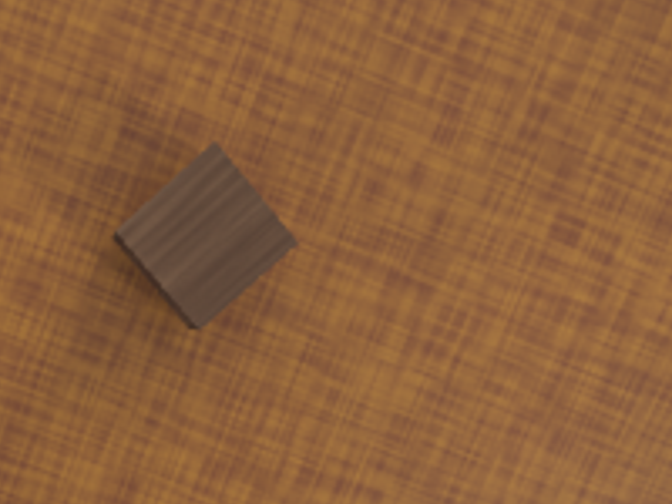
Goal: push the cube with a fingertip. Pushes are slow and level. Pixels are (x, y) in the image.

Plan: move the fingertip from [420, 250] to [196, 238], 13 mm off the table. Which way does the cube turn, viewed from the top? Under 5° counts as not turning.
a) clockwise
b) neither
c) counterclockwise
b
